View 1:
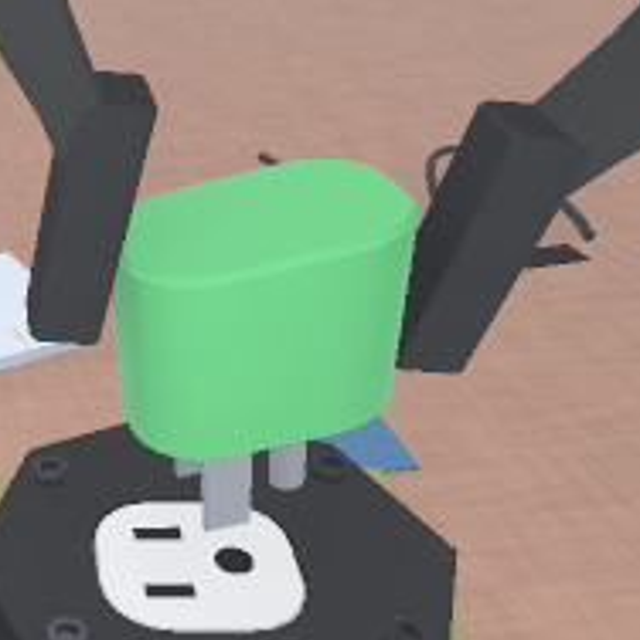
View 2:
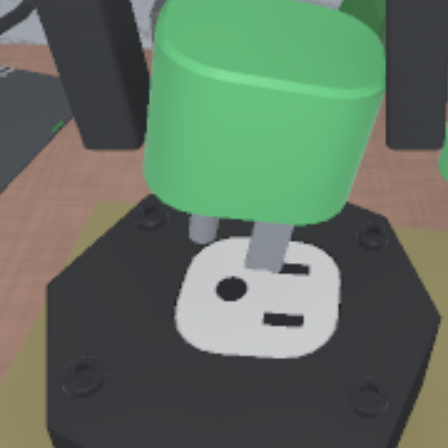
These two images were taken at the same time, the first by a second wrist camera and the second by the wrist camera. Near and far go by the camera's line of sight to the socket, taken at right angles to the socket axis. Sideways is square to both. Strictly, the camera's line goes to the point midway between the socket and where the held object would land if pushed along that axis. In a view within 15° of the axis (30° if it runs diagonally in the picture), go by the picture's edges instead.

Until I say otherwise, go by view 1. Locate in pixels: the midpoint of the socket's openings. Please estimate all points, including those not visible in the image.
(196, 560)
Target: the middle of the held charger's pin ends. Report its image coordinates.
(245, 490)
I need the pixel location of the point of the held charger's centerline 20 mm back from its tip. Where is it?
(249, 380)
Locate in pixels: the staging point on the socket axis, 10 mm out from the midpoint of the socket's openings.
(206, 515)
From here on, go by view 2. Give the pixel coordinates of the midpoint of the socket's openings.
(261, 291)
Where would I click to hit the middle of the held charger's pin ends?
(235, 238)
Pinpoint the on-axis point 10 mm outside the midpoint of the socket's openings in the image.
(262, 256)
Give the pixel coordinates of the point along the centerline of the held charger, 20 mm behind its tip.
(252, 157)
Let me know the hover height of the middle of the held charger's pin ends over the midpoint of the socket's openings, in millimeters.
14.7
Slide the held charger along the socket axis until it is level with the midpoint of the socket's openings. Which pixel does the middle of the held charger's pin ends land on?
(236, 290)
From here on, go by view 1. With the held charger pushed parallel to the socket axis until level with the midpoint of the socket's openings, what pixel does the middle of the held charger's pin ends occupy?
(227, 559)
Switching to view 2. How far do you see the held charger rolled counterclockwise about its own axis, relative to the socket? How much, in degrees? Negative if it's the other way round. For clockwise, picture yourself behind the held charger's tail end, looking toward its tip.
8
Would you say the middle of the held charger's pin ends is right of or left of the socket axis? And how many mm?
4.9 mm left
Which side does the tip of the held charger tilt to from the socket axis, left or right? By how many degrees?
9° left
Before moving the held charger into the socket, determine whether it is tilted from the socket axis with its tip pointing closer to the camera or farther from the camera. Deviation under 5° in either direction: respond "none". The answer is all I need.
none
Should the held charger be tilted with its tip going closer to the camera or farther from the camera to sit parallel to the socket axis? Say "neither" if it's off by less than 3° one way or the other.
neither
